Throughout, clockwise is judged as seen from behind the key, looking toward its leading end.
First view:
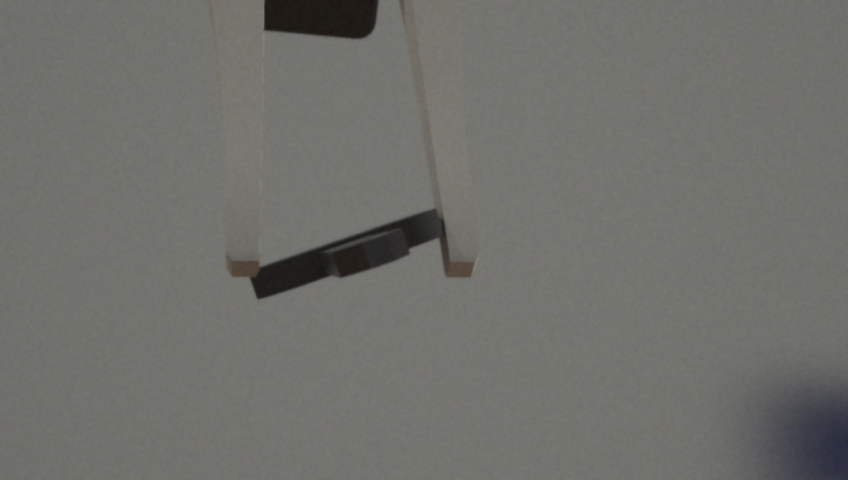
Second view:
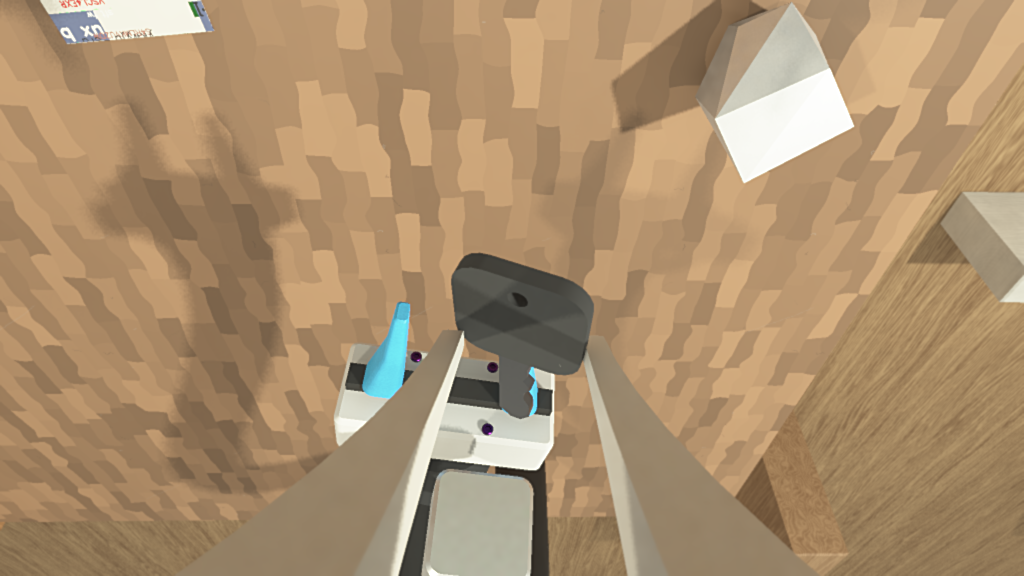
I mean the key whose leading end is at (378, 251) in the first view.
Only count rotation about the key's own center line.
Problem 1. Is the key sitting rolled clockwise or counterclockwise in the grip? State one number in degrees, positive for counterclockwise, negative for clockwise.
-19.4
